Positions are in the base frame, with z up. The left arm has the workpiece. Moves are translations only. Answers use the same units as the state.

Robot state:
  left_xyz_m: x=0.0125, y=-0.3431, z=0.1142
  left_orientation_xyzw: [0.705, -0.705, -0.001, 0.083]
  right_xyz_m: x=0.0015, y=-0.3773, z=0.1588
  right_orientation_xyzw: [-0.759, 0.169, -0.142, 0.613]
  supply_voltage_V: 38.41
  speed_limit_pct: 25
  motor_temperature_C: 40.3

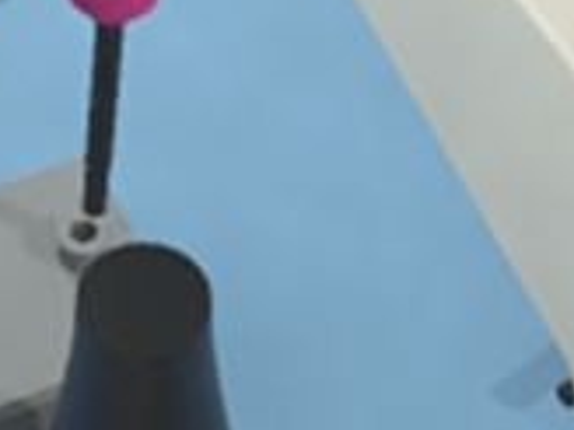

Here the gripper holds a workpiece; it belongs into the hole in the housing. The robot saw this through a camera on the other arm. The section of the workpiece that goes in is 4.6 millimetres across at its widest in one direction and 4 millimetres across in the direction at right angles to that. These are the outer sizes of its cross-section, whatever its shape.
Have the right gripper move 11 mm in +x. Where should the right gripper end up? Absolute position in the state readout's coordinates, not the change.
x=0.0125, y=-0.3773, z=0.1588

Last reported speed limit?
25%
